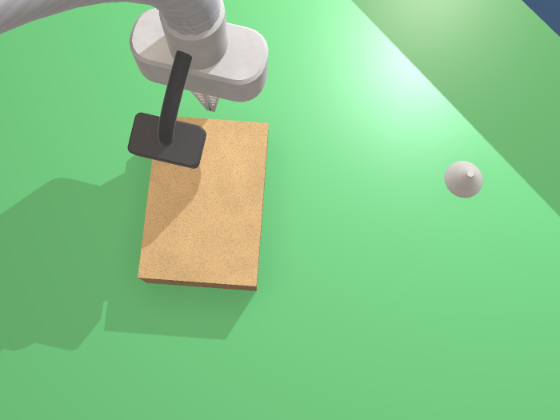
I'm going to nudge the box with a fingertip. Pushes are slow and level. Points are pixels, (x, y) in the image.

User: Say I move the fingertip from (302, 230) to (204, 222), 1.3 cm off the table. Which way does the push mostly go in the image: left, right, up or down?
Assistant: left

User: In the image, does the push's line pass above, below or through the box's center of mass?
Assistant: Below it

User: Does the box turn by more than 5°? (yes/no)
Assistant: yes
